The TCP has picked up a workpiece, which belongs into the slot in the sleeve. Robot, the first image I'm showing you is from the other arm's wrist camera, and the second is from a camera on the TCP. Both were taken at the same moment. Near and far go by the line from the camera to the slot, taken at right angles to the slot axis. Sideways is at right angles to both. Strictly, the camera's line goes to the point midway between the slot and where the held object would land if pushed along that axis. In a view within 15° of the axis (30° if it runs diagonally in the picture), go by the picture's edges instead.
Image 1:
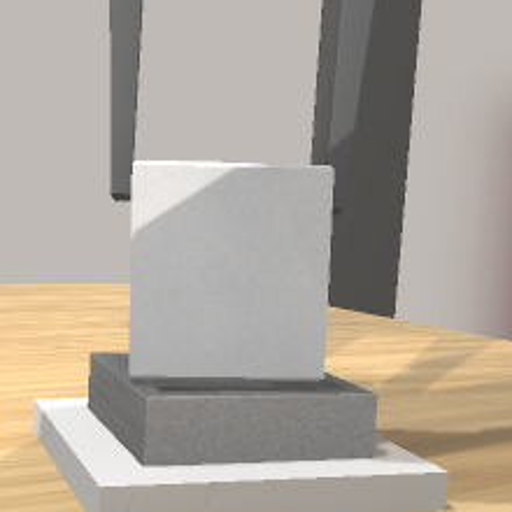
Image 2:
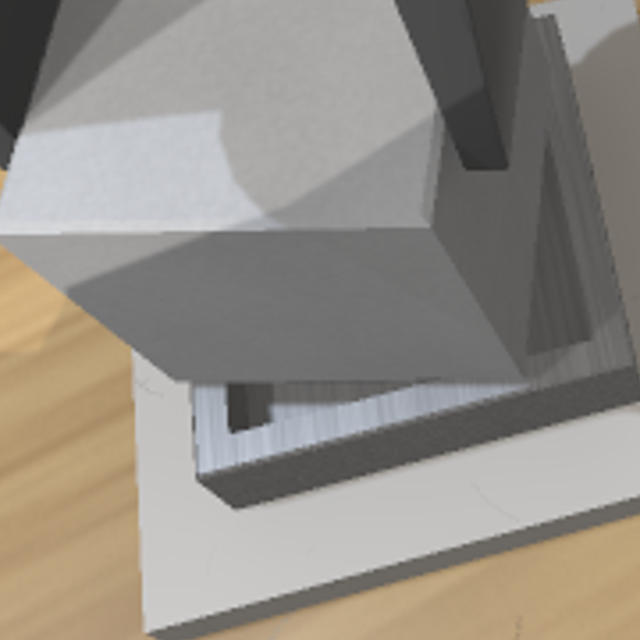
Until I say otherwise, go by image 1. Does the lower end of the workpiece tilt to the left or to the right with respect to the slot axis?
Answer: Right
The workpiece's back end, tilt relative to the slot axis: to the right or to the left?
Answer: Left
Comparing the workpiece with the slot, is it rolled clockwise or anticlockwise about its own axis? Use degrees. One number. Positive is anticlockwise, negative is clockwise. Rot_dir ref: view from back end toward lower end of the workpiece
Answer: -15.3
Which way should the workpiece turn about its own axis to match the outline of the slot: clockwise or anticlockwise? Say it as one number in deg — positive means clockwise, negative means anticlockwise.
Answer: -15.3
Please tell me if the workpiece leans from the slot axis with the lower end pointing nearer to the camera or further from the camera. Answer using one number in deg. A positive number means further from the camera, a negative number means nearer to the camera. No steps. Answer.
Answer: +0.7
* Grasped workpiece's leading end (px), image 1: (218, 362)
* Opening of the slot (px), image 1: (223, 371)
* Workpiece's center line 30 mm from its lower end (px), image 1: (223, 209)
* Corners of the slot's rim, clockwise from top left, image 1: (110, 354), (273, 354), (351, 389), (160, 392)
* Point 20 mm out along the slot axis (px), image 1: (230, 270)
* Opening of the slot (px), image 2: (390, 224)
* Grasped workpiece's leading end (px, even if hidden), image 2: (376, 221)
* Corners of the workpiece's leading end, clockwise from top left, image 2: (249, 86), (546, 80), (518, 373), (187, 377)
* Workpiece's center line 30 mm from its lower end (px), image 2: (281, 84)
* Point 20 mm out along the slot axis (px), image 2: (340, 138)
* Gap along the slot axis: 2 mm
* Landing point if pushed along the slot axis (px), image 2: (379, 227)
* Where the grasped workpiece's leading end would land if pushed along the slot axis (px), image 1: (218, 371)
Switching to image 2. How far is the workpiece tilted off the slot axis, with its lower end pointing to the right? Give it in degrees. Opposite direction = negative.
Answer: +1.8
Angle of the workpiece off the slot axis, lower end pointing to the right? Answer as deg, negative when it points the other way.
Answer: +1.8
